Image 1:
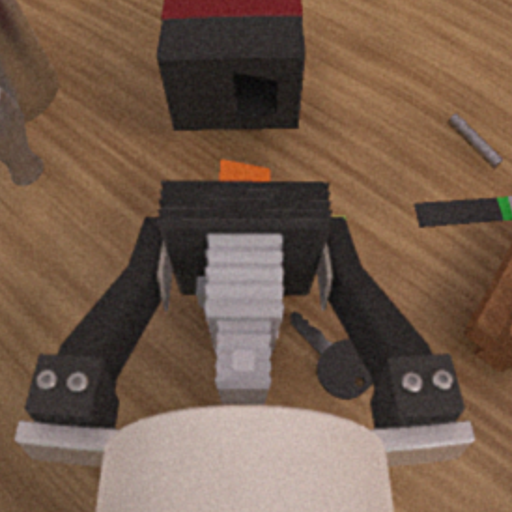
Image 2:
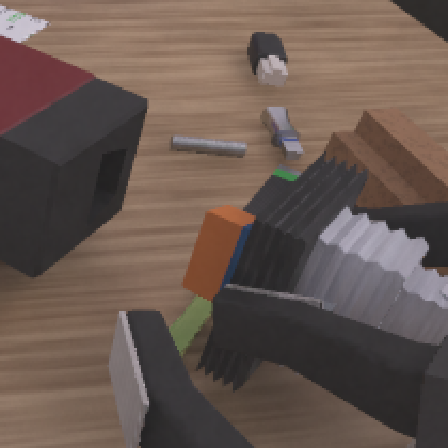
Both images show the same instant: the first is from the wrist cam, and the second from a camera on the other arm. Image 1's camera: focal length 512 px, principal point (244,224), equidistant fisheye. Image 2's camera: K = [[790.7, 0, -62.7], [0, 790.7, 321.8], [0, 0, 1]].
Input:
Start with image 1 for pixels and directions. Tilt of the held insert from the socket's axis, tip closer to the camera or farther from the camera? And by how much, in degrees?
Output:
1 degree farther
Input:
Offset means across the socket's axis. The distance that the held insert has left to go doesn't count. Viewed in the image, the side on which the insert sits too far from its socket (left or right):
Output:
Left
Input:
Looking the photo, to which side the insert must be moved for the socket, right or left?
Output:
Right
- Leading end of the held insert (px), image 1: (245,182)
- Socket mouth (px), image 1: (255,97)
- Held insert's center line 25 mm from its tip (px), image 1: (244,247)
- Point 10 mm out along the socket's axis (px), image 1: (256,117)
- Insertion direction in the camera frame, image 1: [0.00, -0.89, 0.45]
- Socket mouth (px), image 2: (107,182)
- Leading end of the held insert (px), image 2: (205,238)
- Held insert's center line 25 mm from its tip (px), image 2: (281,274)
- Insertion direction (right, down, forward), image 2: [-0.75, -0.49, 0.44]
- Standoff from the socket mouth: 38.6 mm
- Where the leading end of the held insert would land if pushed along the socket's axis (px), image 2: (101,187)
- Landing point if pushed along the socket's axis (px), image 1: (246,98)
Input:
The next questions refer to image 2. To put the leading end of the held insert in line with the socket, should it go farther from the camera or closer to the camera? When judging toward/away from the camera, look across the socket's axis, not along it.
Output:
Farther
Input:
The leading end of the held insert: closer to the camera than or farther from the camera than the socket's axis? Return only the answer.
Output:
Closer
